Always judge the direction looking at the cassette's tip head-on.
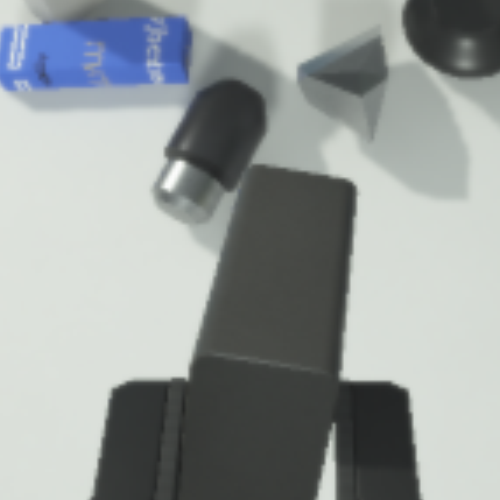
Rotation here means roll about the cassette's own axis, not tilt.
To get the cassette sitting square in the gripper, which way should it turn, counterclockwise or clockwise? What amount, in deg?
Clockwise, 7.5 degrees
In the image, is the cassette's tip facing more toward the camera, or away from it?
Away
